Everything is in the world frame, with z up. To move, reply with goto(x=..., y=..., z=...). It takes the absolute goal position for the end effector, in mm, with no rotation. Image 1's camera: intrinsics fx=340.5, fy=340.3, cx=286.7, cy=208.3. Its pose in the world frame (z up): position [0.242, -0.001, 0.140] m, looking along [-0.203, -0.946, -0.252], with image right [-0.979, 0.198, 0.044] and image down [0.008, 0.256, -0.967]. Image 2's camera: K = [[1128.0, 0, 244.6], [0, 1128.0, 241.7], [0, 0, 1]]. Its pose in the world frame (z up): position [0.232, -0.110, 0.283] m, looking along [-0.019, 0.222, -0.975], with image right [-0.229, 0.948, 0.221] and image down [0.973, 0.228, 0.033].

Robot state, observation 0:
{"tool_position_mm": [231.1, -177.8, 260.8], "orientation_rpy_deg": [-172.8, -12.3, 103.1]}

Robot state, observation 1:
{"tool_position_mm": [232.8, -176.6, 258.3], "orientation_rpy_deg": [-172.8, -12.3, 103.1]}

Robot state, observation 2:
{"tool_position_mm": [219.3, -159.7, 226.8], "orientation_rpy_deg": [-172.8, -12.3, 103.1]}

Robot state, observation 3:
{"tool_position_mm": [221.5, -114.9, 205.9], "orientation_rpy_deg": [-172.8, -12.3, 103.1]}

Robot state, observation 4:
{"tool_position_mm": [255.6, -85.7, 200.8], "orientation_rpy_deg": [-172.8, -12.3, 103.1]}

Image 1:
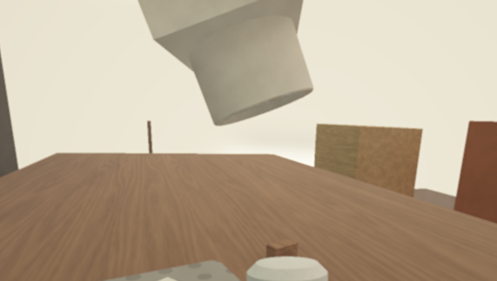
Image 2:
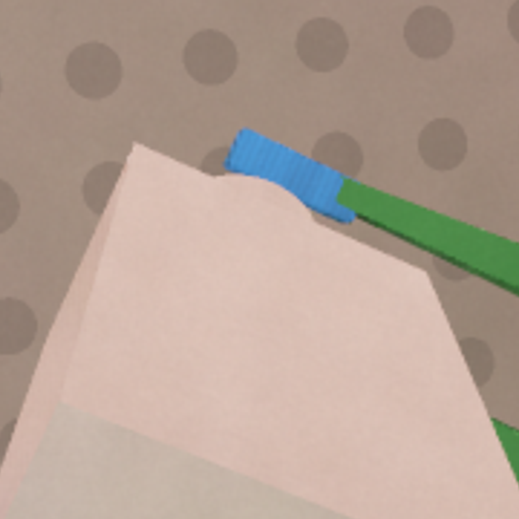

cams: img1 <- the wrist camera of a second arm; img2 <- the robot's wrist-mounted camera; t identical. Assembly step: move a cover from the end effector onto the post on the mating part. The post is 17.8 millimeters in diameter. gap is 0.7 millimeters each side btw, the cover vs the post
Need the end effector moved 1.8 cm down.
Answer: goto(x=255.6, y=-85.7, z=182.8)
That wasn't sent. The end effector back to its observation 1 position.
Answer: goto(x=232.8, y=-176.6, z=258.3)
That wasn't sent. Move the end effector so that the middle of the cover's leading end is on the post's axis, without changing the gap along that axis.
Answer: goto(x=250.9, y=-83.8, z=201.2)
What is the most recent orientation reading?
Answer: [-172.8, -12.3, 103.1]
